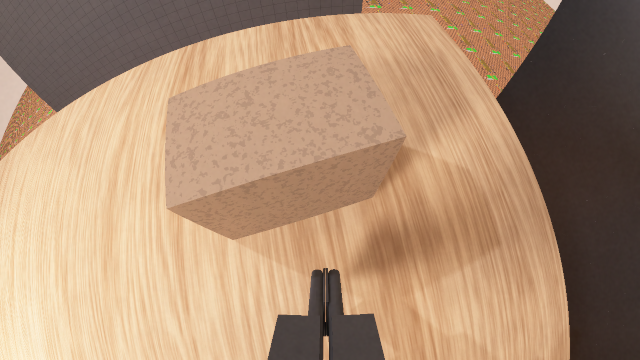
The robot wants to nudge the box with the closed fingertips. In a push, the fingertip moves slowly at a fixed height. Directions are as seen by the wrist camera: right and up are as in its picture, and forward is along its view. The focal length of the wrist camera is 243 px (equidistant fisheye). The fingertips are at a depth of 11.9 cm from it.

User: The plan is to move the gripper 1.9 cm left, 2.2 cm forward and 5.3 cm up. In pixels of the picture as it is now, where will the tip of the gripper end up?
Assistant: [293, 183]

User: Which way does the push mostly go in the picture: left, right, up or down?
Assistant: up

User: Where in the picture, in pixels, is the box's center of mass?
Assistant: [281, 152]

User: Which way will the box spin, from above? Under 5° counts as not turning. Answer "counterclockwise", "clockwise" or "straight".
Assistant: straight

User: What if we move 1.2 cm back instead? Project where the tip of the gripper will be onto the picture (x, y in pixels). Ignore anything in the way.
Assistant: [326, 296]

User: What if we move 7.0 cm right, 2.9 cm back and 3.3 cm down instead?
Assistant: [459, 348]

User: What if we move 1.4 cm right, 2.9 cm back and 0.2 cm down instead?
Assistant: [359, 316]
